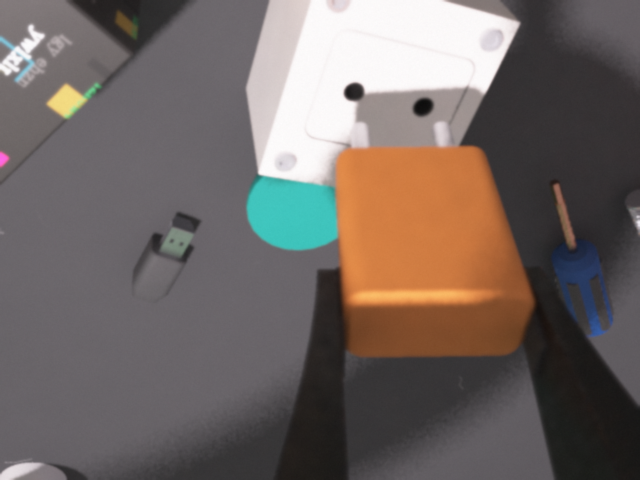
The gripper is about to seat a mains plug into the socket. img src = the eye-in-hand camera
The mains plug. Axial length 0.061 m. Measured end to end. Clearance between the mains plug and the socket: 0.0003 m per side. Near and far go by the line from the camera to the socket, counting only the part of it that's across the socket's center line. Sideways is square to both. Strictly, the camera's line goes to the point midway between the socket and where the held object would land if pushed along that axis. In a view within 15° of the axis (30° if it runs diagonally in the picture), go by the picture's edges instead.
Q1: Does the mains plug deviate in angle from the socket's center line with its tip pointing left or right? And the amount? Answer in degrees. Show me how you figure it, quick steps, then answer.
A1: Tip at (400, 128)
50 mm back along its center line: (428, 281)
If it were straight, that would be at (466, 272)
The difference has a component of 37.9 px left
At about 5.59 px/mm, that's 37.9 / 5.59 = 6.8 mm
Its tail end leans asin(6.8 / 50) = 8° that way, so its tip points right
=> 8 degrees right

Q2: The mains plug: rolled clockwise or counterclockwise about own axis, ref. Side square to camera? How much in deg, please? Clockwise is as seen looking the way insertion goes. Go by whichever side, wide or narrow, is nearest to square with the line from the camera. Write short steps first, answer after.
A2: Across its tip, its midline runs from (350, 129) to (449, 128)
Square to the camera, that would run from (351, 138) to (449, 118)
So it's rolled about 13° clockwise
=> 13 degrees clockwise

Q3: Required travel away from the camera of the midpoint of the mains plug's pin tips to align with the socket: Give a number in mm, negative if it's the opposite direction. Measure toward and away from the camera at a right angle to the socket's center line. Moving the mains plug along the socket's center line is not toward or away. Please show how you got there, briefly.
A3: Tip at (400, 128), socket at (389, 99)
Gap along the axis ≈ 14.0 mm
Pushed straight in, it lands at (386, 99)
Its miss has a component of 1.0 px closer to the camera
Scale that way ≈ 3.42 px/mm
Offset = 1.0 / 3.42 = 0.3 mm
=> 0.3

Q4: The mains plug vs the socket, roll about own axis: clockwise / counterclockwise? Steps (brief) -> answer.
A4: Across its tip, its midline runs from (350, 129) to (449, 128)
Matched to the socket, that would run from (353, 116) to (445, 141)
So it's rolled about 18° counterclockwise
=> counterclockwise
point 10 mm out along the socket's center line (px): (398, 120)
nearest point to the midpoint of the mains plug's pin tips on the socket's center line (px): (402, 128)
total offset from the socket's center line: 0.6 mm
